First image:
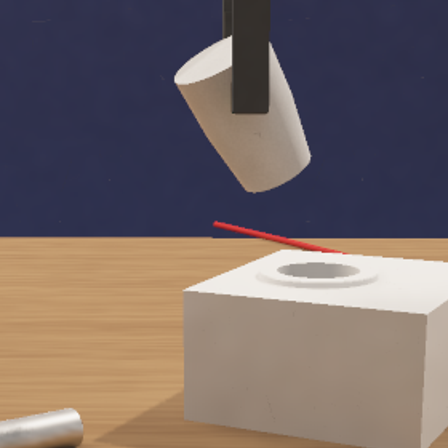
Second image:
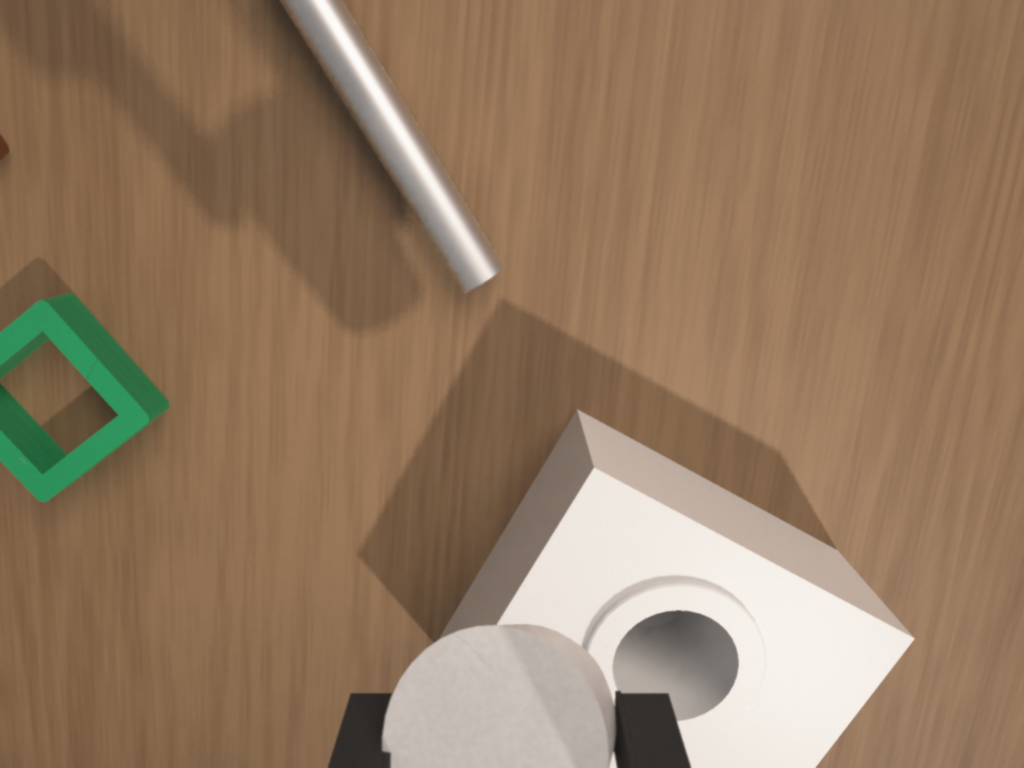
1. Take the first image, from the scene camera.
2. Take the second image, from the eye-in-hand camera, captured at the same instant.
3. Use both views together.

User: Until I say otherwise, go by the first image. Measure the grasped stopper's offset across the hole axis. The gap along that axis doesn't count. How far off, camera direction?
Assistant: 31 mm too close to the camera.
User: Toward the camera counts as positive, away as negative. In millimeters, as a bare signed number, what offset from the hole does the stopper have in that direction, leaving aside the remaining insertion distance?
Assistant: 31
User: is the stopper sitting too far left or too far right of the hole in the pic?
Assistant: too far left
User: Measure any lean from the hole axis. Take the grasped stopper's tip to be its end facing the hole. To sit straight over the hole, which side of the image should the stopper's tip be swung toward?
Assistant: Left
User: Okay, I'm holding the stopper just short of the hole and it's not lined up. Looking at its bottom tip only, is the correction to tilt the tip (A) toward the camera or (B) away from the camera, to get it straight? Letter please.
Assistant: A
